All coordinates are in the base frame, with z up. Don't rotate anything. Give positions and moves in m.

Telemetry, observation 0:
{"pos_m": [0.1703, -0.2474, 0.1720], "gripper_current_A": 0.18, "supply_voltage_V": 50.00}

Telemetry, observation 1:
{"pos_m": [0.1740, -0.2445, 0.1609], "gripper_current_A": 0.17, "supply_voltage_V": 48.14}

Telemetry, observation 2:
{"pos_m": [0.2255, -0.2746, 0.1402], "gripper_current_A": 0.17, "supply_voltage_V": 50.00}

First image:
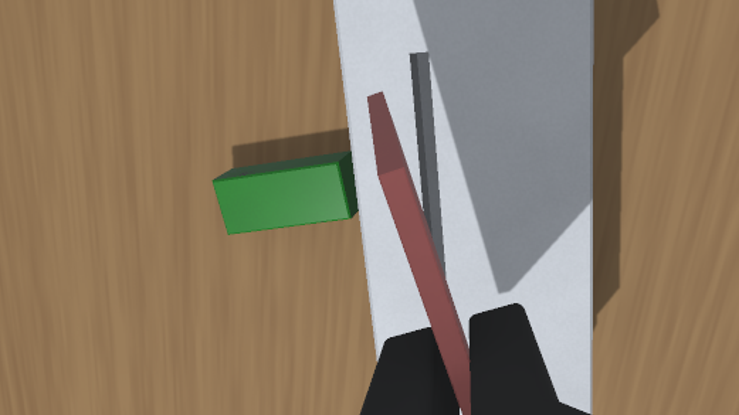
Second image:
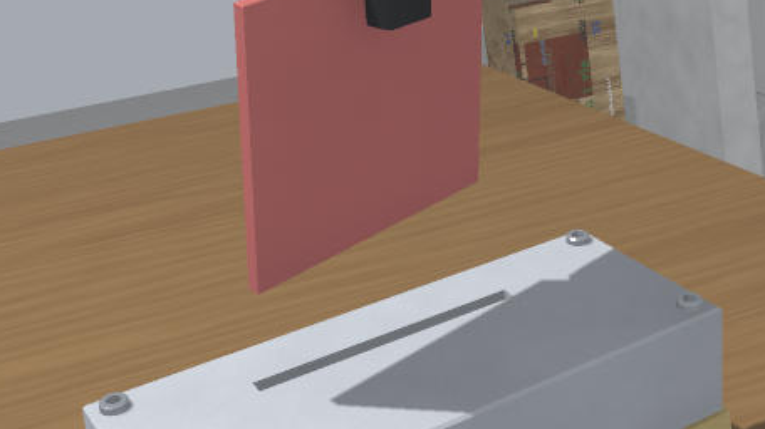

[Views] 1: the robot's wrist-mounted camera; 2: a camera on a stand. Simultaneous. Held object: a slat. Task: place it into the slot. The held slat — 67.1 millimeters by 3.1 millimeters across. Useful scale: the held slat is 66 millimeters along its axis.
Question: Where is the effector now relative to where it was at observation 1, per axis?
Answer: [0.0515, -0.0301, -0.0207]
